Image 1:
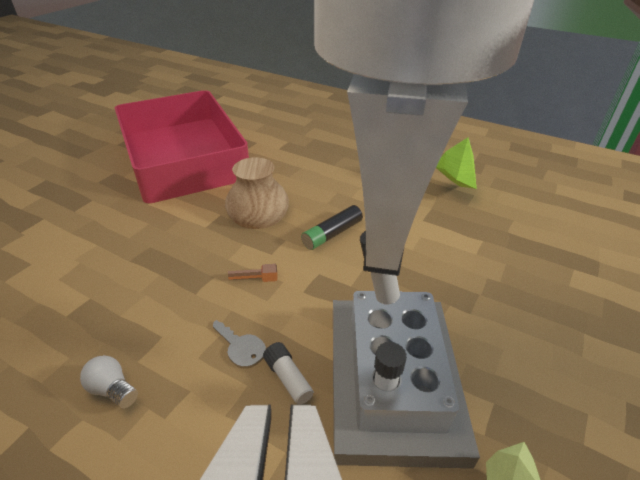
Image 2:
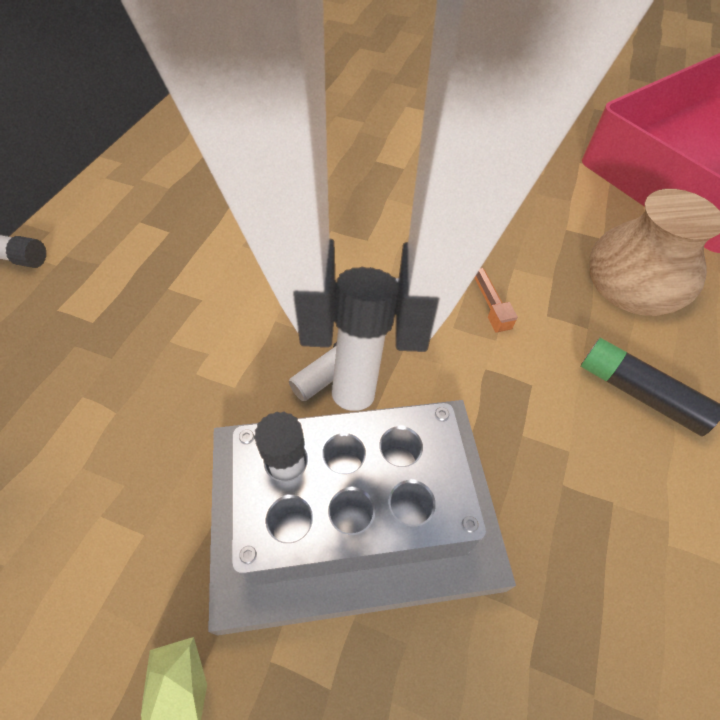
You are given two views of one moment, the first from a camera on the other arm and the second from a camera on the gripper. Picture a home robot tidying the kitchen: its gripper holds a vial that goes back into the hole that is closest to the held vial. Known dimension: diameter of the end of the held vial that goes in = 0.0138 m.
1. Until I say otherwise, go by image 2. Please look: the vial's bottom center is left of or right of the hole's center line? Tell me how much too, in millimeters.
3 mm right

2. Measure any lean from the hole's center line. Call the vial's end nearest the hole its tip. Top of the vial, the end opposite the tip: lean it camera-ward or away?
Camera-ward

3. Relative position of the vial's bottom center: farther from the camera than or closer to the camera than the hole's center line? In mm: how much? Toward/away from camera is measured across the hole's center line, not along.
2 mm farther

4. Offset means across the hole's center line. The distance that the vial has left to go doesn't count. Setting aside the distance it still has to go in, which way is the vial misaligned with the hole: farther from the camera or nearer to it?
Farther

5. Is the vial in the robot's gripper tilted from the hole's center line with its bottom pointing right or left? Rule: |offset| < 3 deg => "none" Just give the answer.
left

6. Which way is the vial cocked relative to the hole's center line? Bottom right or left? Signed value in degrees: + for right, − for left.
-5
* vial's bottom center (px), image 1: (388, 297)
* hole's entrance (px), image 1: (383, 346)
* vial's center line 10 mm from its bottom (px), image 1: (385, 284)
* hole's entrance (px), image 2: (344, 452)
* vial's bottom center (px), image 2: (352, 396)
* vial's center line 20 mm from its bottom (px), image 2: (359, 350)
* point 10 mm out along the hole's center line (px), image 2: (343, 442)
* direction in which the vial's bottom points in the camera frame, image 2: [-0.10, 0.75, 0.66]
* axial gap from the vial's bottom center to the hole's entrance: 43 mm
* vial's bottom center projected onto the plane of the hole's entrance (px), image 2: (352, 449)
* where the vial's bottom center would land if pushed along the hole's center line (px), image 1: (380, 342)

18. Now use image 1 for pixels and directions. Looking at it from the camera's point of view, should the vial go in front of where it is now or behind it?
front

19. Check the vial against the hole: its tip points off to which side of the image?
Right

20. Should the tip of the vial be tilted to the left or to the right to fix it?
The tip should be tilted to the left.
